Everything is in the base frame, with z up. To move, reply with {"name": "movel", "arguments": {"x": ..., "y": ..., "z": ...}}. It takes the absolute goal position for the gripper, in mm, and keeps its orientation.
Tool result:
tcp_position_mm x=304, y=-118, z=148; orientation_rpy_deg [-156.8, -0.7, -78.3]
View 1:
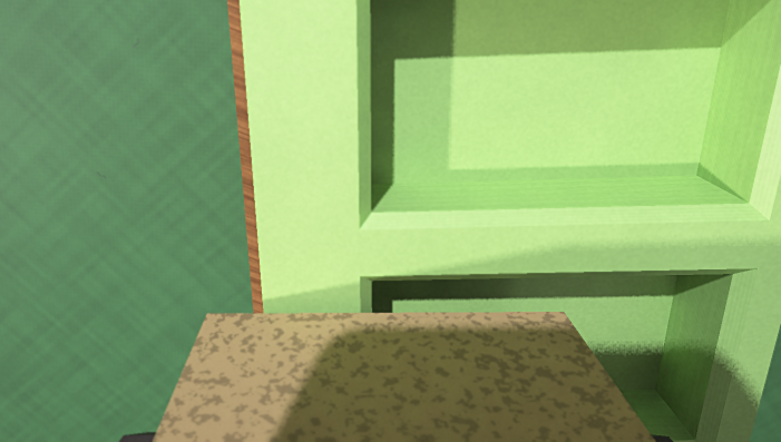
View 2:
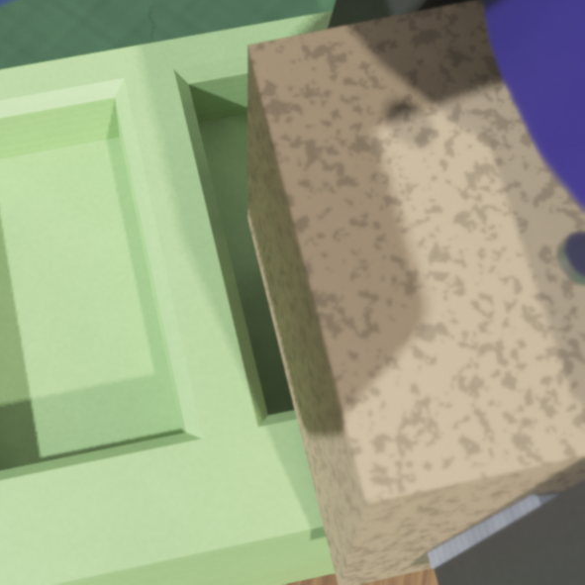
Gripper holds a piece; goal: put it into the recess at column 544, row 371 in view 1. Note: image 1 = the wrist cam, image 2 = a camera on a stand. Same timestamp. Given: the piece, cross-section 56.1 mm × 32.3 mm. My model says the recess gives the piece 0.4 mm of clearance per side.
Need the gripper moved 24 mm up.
{"name": "movel", "arguments": {"x": 304, "y": -118, "z": 172}}

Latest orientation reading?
[-156.8, -0.7, -78.3]
